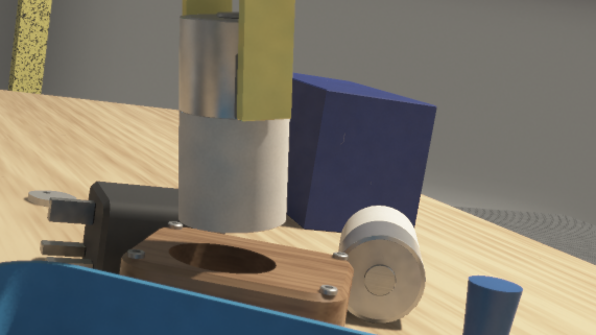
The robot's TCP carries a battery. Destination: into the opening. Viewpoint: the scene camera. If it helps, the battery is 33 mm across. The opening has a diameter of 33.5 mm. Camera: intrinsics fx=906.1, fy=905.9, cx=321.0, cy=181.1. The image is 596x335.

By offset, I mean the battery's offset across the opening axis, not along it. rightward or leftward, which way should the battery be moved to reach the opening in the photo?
leftward

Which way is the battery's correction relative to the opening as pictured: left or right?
Left

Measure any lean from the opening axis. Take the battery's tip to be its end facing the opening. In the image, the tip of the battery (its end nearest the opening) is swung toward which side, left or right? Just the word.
right

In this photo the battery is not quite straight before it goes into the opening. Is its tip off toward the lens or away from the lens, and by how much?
Away from the lens, 4°

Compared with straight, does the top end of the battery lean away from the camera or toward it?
toward

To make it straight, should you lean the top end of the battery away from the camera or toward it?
away
